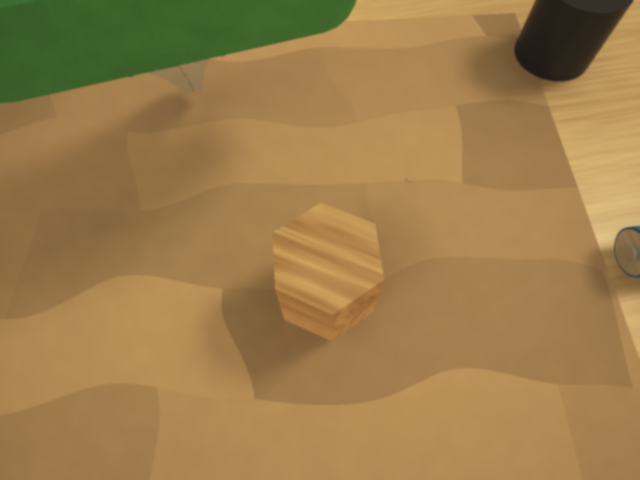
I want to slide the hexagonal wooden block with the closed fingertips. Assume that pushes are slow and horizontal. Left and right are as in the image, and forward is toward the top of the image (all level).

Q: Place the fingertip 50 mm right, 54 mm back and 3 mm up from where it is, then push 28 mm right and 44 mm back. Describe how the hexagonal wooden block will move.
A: It slides, and turns clockwise by about 45° (seen from above).
